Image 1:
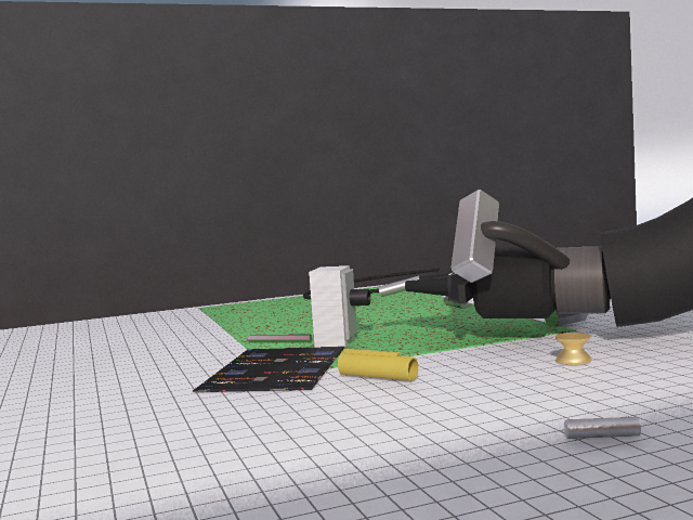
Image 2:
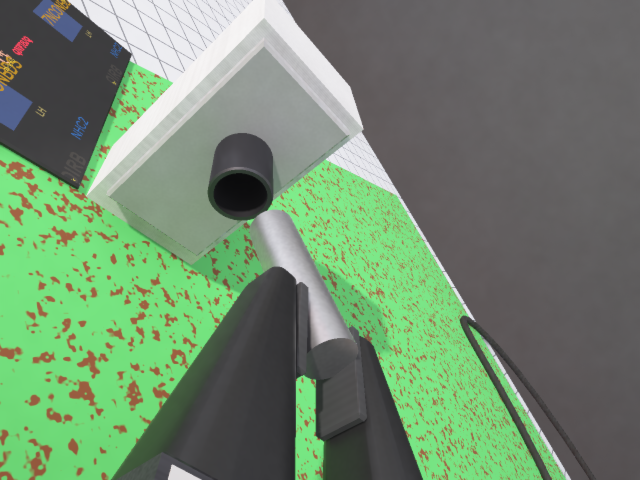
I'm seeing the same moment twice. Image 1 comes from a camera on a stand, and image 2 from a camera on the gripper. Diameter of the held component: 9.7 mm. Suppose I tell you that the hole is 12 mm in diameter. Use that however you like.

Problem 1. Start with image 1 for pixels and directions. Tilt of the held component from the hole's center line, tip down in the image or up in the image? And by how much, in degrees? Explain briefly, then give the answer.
Tip at [380, 292]
20 mm back along its center line: [402, 286]
If it were straight, that would be at [402, 291]
The difference has a component of 5.3 px up in the image
At about 1.14 px/mm, that's 5.3 / 1.14 = 4.6 mm
Its tail end leans asin(4.6 / 20) = 13° that way, so its tip points down in the image
=> Down, 13 deg
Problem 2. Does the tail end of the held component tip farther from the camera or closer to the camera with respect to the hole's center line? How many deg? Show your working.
If it were straight, the held component would be seen about 78° from end-on
It's seen about 85° from end-on
Its tail end leans 85 - 78 = 7° farther from the camera, so its tip points closer to the camera
=> Farther, 7 deg
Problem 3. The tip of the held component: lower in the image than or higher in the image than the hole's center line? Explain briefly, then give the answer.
Tip at [380, 292], hole at [369, 297]
Gap along the axis ≈ 8.7 mm
Pushed straight in, it lands at [370, 292]
Its miss has a component of 4.7 px up in the image
Scale that way ≈ 1.14 px/mm
Offset = 4.7 / 1.14 = 4.1 mm
=> Higher
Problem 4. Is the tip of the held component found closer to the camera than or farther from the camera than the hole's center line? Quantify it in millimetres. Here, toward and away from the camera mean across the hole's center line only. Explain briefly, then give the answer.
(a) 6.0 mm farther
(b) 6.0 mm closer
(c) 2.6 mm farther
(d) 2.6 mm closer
Image 1: tip at [380, 292], hole at [369, 297]
Image 2: tip at [271, 228], hole at [240, 195]
Let g be the gap along the axis, d the offset away from image 1's camera, and s the offset downward in image 1
s ≈ -4.2 mm
In image 1 it looks 9.8 mm out along the axis: 0.97 g + 0.23 d = 9.8
In image 2 it looks 7.1 mm across the axis (right is positive): 0.67 d - 0.74 s = 7.1
Solving: g = 8.7 mm, d = 6.0 mm
=> a
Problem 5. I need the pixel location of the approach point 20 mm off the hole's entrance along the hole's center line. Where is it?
[391, 296]
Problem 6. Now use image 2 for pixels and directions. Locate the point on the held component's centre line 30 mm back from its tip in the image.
[316, 330]
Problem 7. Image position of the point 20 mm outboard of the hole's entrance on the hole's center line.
[235, 255]
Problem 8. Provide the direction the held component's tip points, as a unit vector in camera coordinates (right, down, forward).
[-0.33, -0.59, 0.74]
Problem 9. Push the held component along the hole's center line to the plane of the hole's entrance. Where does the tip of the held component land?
[271, 205]
